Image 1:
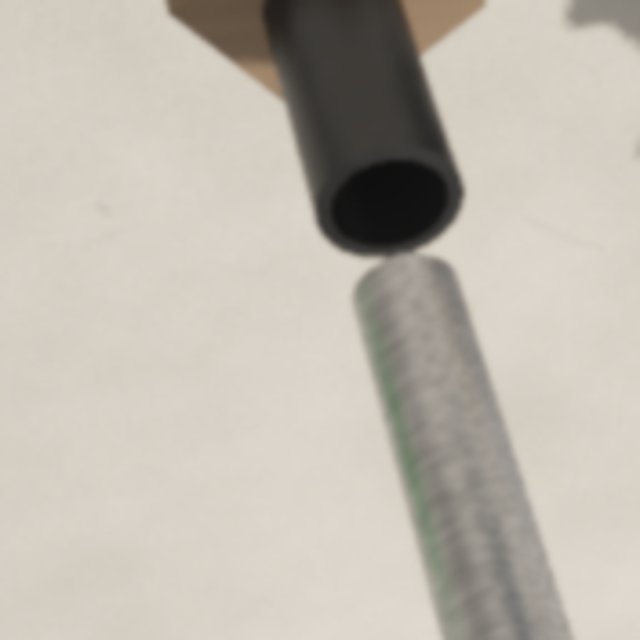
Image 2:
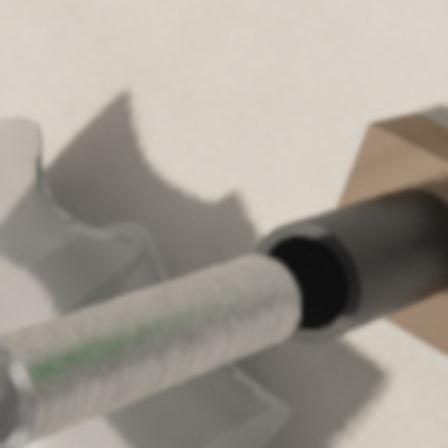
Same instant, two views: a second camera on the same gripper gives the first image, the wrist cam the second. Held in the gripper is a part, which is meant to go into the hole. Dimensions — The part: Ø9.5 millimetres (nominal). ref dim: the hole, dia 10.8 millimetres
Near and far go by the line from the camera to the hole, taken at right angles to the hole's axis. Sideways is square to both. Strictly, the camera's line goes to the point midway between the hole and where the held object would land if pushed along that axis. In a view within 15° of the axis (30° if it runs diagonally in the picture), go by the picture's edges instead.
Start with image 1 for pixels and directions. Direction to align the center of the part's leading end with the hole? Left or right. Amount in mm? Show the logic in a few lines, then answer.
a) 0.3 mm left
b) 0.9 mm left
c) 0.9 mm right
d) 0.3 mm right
Leading end at [403, 285], hole at [390, 204]
Gap along the axis ≈ 10.3 mm
Pushed straight in, it lands at [379, 204]
Its miss has a component of 10.0 px left
Scale that way ≈ 11.28 px/mm
Offset = 10.0 / 11.28 = 0.9 mm
Answer: c
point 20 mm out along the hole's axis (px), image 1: [438, 367]
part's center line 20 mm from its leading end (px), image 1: [455, 461]
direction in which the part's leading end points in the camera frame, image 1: [-0.28, -0.75, 0.60]
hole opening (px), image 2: [304, 282]
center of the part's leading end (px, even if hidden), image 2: [264, 298]
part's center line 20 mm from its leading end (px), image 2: [160, 336]
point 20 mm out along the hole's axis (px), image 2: [208, 317]
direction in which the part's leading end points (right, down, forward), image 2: [0.67, -0.05, 0.74]
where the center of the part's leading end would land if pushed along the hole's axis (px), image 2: [311, 280]
